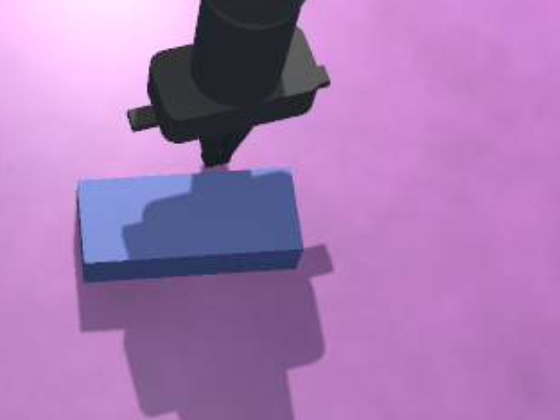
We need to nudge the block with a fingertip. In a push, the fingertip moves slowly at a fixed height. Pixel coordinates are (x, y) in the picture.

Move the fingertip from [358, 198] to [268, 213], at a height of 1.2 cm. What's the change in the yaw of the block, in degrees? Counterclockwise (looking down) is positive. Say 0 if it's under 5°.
0
